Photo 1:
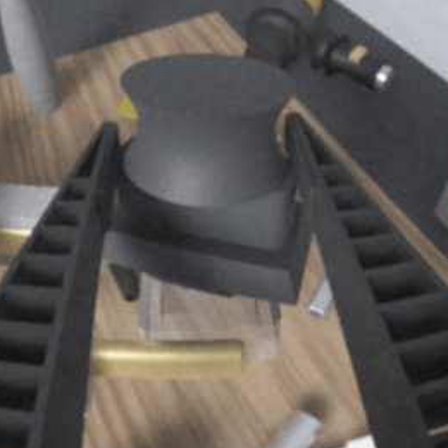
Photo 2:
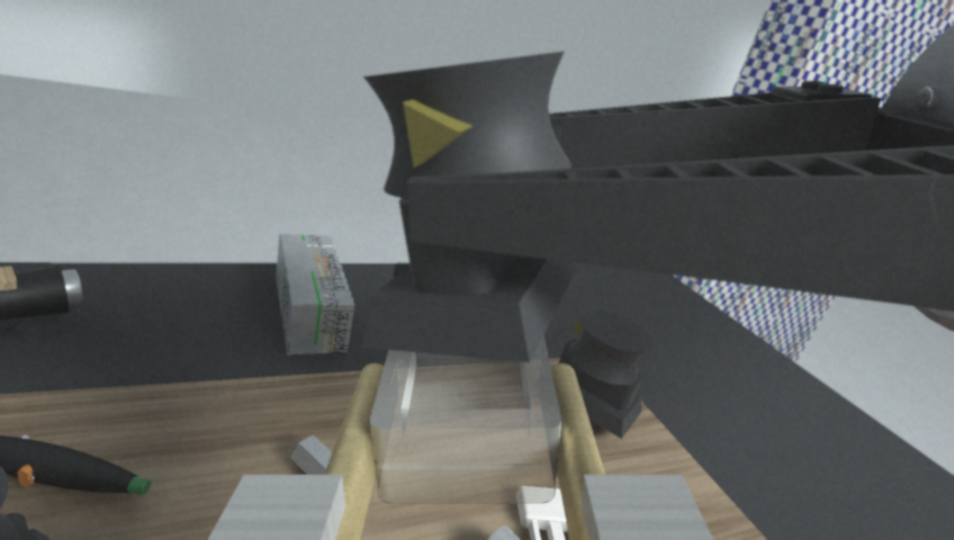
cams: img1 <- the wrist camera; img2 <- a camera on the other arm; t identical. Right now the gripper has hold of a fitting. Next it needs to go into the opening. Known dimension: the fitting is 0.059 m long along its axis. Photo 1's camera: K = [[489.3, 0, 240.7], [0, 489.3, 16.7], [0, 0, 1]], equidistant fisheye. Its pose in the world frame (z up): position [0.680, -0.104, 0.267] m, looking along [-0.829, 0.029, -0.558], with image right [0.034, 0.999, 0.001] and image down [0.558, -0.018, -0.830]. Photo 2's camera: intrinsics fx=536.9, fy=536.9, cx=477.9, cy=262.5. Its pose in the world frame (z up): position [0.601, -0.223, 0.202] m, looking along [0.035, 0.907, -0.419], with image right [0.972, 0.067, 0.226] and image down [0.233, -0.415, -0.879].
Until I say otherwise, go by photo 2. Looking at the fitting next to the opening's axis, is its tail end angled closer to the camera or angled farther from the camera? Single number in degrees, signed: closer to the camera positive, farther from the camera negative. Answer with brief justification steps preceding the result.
If it were straight, the fitting would be seen about 59° from end-on
It's seen about 63° from end-on
Its tail end leans 63 - 59 = 4° farther from the camera, so its leading end points closer to the camera
=> -4
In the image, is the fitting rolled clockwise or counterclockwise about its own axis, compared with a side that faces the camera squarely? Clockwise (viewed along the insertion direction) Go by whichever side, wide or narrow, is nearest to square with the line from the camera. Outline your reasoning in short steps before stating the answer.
Across its leading end, its midline runs from (454, 322) to (538, 327)
Square to the camera, that would run from (451, 329) to (539, 319)
So it's rolled about 22° clockwise
=> clockwise
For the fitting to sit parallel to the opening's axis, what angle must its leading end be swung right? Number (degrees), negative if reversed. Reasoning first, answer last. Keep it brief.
Leading end at (495, 324)
50 mm back along its center line: (469, 109)
If it were straight, that would be at (498, 109)
The difference has a component of 29.0 px left
At about 4.92 px/mm, that's 29.0 / 4.92 = 5.9 mm
Its tail end leans asin(5.9 / 50) = 7° that way, so its leading end points right
=> -7
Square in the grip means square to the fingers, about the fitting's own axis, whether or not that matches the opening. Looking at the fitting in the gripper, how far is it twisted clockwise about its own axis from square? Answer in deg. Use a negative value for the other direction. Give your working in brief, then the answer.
Across its leading end, its midline runs from (454, 322) to (538, 327)
Square in the fingers, that would run from (451, 329) to (539, 320)
So it's rolled about 20° clockwise
=> 20
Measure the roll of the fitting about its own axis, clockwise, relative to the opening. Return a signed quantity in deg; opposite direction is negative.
20
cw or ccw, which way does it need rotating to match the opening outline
ccw
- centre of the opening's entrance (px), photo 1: (206, 276)
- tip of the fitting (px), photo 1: (203, 265)
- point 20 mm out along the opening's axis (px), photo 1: (203, 234)
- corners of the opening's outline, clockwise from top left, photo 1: (161, 245), (247, 240), (258, 308), (160, 314)
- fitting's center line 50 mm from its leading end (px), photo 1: (206, 113)
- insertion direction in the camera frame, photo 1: [0.01, 0.93, 0.36]
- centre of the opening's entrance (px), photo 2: (467, 370)
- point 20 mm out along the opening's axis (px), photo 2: (466, 299)
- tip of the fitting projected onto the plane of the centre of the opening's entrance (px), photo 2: (494, 371)
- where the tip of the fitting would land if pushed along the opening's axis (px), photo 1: (206, 292)
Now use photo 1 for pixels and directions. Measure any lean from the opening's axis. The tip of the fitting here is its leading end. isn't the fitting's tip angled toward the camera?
yes
